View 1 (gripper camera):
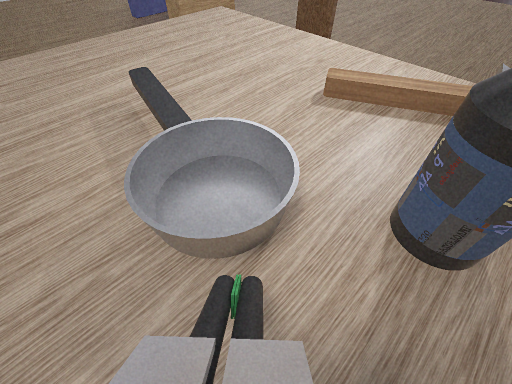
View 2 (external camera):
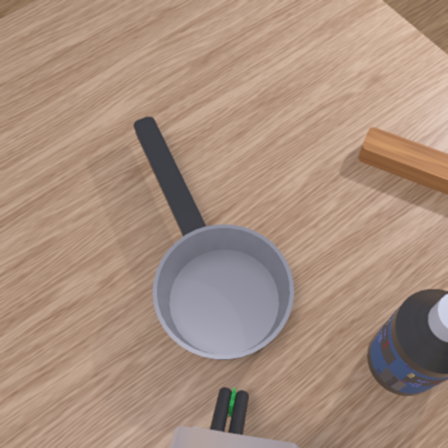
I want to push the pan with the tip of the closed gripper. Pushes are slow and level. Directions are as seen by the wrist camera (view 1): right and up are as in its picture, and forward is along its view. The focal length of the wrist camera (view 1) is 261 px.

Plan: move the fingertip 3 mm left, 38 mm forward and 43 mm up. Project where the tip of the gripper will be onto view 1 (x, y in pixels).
(238, 196)

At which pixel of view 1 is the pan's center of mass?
(209, 176)

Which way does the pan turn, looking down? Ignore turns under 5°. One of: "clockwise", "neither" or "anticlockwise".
anticlockwise

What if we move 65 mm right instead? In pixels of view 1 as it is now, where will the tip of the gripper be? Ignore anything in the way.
(368, 284)

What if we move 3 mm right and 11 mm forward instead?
(245, 277)

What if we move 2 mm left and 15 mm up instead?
(235, 255)

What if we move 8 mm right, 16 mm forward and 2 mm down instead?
(254, 278)

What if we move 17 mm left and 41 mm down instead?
(205, 365)
